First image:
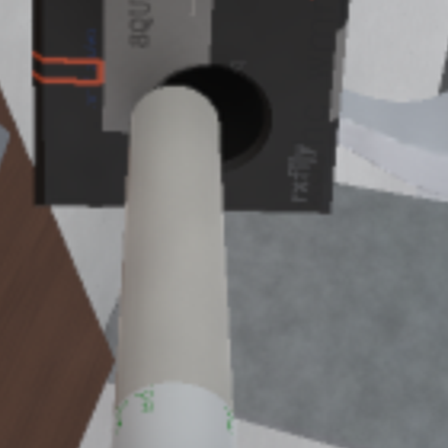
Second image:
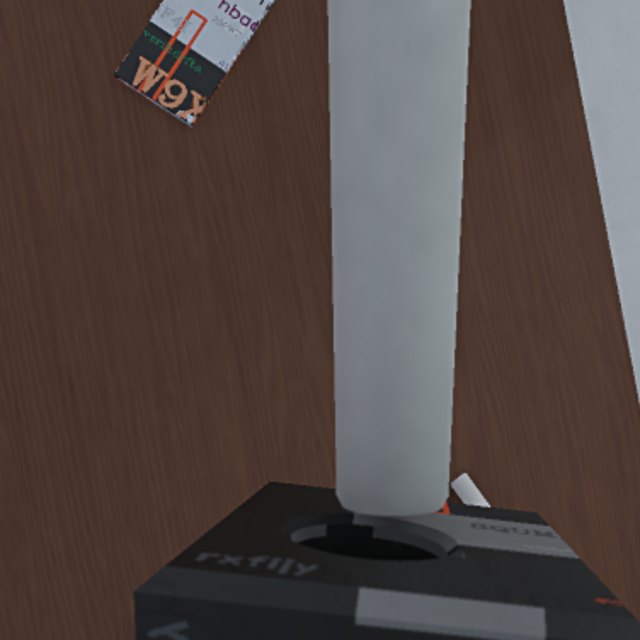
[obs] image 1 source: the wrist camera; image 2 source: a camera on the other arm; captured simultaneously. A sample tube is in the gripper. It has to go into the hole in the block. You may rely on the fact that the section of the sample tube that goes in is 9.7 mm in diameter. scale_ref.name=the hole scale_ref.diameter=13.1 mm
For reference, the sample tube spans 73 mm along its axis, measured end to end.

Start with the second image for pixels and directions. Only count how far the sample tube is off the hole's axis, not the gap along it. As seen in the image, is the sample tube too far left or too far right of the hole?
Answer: Too far right
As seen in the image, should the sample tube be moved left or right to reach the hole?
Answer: Left
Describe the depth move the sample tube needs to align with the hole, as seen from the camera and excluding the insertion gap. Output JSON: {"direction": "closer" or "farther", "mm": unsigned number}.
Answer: {"direction": "closer", "mm": 3.8}
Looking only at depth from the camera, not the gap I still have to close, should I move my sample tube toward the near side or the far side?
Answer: Toward the near side.
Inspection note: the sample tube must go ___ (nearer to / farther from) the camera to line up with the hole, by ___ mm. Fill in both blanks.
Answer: Nearer to, 3.8 mm
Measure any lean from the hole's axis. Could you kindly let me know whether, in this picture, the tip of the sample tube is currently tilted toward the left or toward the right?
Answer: The tip is tilted toward the right.
